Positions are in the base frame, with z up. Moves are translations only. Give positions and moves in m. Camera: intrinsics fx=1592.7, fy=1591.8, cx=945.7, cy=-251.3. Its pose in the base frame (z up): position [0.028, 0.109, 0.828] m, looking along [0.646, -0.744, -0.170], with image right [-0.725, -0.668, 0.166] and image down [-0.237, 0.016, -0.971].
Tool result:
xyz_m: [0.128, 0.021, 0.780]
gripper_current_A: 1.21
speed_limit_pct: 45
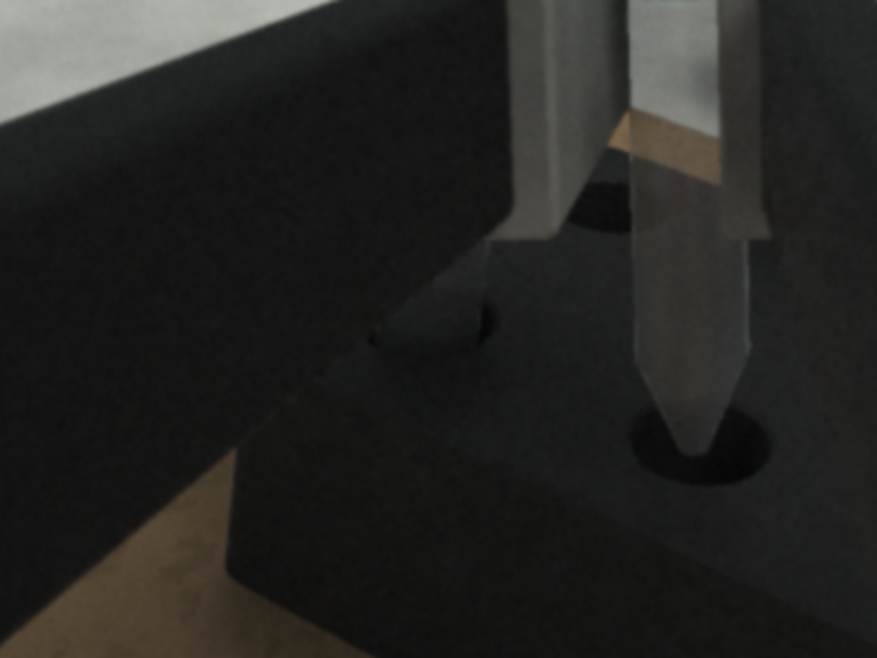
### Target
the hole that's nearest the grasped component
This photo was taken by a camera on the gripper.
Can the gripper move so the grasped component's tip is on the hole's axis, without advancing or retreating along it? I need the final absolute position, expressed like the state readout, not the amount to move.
[0.133, 0.016, 0.780]
